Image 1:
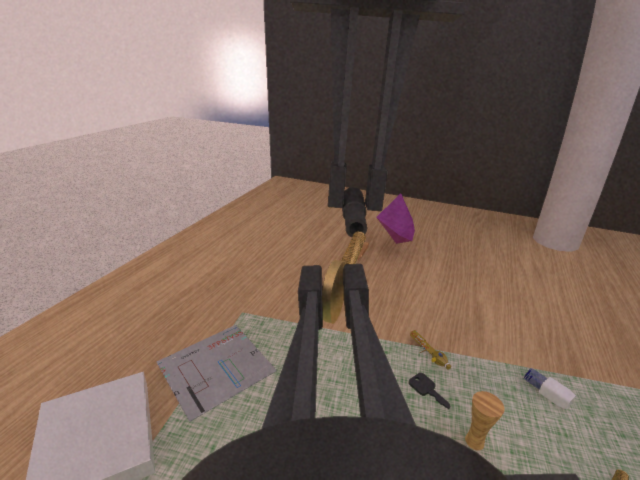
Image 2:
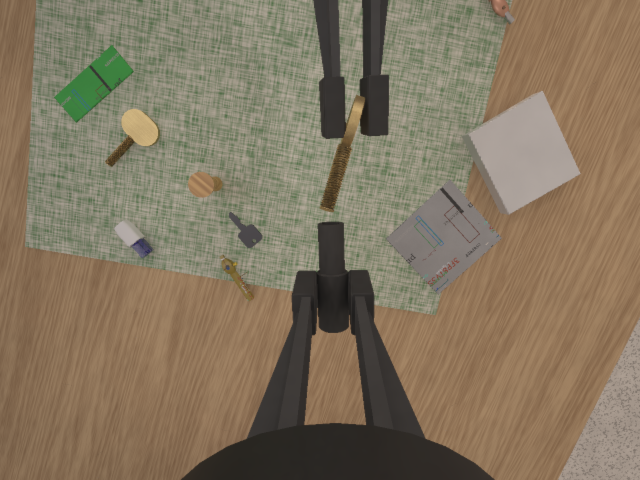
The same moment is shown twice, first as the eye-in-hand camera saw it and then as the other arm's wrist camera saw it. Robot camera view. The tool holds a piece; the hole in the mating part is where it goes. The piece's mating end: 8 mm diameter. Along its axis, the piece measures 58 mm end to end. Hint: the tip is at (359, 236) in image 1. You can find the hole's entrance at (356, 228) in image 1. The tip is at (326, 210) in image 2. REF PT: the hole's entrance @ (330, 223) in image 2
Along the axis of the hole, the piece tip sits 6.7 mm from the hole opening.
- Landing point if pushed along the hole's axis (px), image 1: (359, 231)
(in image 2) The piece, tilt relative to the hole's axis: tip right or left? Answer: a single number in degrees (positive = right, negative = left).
-18
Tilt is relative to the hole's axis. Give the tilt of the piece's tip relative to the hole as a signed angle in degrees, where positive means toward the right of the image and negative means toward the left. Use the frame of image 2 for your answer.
-18°
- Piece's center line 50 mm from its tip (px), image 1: (331, 297)
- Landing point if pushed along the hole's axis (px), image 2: (326, 223)
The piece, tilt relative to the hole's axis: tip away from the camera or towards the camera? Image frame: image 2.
Towards
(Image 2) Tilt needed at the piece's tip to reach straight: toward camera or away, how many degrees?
Away, 16°
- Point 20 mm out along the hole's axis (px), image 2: (329, 183)
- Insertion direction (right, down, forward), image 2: [0.04, 0.98, 0.20]
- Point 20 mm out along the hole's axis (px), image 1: (358, 243)
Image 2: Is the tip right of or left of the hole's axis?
Left
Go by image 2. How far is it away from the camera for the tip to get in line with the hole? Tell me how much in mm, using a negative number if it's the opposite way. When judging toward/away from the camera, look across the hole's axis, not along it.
-2
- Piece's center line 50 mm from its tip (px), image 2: (353, 118)
